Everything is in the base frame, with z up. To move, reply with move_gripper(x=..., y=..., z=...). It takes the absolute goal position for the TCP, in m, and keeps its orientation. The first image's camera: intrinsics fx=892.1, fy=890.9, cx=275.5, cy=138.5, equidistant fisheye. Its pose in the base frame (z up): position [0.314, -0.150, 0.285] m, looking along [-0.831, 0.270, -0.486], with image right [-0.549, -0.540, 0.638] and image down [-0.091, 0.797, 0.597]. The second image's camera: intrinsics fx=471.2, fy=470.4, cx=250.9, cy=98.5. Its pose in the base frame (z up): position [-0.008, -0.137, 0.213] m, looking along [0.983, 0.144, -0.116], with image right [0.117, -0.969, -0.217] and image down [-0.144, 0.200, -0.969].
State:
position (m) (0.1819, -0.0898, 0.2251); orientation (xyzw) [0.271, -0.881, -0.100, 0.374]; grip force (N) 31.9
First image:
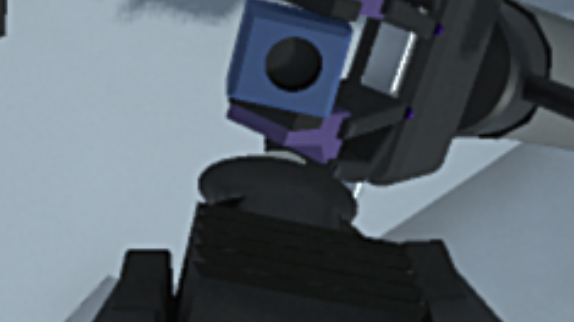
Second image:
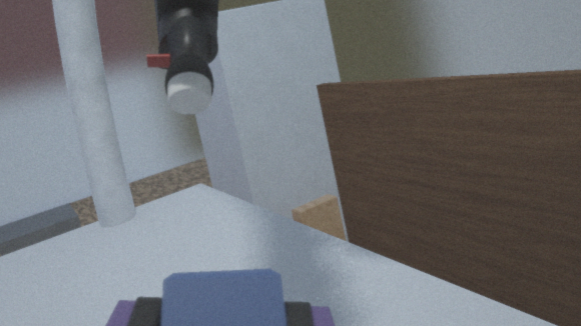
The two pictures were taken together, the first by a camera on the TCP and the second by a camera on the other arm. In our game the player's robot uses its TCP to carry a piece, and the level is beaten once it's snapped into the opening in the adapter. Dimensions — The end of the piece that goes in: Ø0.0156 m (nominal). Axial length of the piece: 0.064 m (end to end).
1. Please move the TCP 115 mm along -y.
move_gripper(x=0.1819, y=-0.2048, z=0.2251)
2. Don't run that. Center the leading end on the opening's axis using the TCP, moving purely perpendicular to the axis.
move_gripper(x=0.1790, y=-0.1005, z=0.2280)
